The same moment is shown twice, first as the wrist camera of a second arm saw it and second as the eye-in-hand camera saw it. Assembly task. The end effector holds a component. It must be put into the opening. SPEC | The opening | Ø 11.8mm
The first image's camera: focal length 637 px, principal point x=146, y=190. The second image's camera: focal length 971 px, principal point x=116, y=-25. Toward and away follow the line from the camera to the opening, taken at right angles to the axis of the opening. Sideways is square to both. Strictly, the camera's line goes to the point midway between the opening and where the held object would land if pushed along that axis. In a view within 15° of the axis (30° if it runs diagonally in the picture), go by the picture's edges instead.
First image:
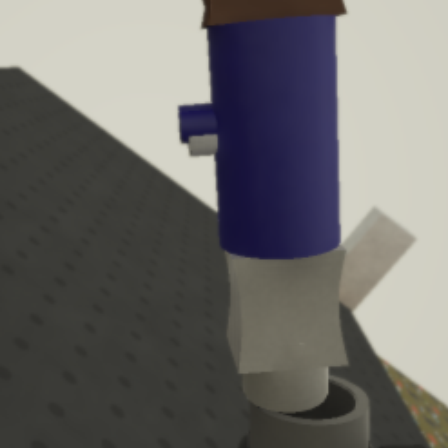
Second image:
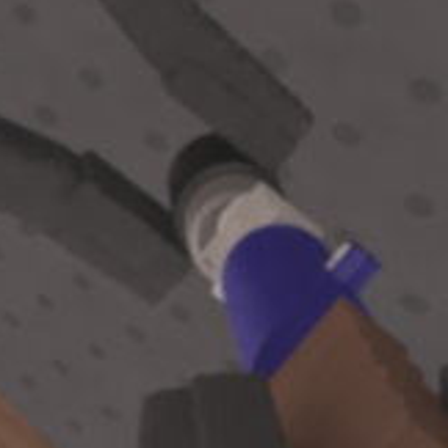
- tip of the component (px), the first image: x=285, y=390
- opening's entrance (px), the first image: x=307, y=395
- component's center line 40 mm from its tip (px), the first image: x=272, y=79
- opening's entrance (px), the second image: x=239, y=238
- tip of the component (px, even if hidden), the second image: x=255, y=228
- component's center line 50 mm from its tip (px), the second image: x=333, y=398
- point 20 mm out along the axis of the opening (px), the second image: x=262, y=302
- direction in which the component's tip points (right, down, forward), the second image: [0.00, -0.06, 1.00]
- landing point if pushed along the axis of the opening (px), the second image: x=254, y=226
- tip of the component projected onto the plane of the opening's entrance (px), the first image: x=285, y=394
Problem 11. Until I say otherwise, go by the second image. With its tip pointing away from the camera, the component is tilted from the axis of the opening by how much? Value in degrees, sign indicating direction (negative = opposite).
4
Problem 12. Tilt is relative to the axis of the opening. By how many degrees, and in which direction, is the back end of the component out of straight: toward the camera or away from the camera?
4°, toward the camera
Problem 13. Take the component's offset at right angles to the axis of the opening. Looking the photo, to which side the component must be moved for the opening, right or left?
Left
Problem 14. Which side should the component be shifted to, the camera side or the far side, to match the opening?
The far side, 1 mm.
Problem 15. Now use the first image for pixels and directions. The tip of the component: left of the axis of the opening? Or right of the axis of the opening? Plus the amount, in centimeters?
left, 0.3 cm
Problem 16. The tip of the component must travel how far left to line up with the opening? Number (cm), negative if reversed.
-0.3
